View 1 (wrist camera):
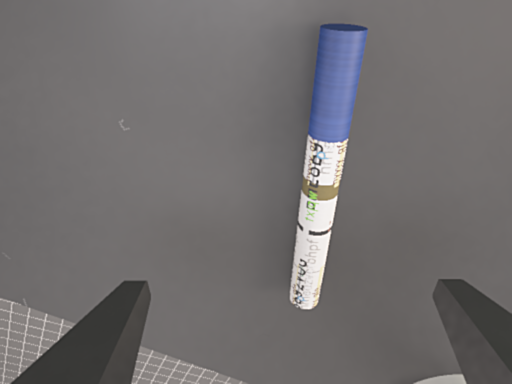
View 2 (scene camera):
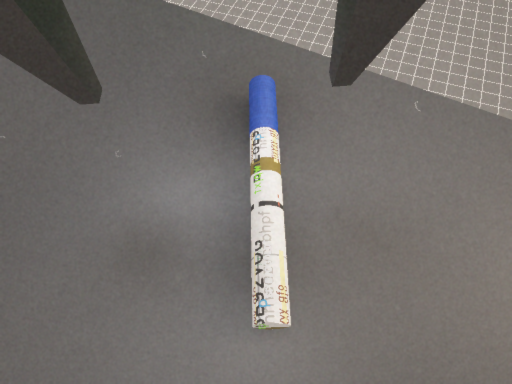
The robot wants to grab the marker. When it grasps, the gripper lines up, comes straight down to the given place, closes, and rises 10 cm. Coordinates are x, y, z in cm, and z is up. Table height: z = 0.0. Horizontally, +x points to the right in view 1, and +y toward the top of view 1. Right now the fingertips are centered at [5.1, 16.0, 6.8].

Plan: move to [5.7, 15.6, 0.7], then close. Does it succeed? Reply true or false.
true

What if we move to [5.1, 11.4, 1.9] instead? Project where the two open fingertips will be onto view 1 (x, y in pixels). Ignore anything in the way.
[190, 274] and [367, 273]

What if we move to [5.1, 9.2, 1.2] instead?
[196, 292] and [356, 291]

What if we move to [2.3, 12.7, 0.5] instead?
[136, 234] and [308, 233]

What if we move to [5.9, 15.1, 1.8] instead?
[200, 212] and [400, 211]

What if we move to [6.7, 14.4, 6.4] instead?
[206, 311] and [464, 310]
